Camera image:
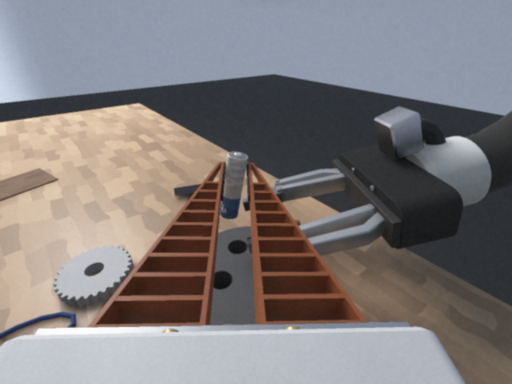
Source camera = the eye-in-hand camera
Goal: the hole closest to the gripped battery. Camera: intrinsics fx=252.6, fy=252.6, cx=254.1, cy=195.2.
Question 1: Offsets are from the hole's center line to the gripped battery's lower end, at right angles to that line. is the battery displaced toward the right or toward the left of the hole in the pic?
toward the left
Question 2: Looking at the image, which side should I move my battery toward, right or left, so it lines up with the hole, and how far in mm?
Right, 6.4 mm
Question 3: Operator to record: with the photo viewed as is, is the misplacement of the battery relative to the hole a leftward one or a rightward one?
Leftward
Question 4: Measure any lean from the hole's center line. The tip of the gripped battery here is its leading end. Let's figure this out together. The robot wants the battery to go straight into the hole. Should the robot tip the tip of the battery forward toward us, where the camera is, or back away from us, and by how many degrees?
Back away from us, 2.4 degrees.
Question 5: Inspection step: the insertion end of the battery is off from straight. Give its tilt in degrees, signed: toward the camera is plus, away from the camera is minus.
2.4°
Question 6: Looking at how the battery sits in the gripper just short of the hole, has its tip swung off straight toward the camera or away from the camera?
Its tip has swung 2.4° toward the camera.
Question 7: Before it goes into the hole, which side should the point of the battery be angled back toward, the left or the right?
It should be angled back toward the right.
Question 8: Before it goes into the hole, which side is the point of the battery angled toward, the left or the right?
It's angled toward the left.
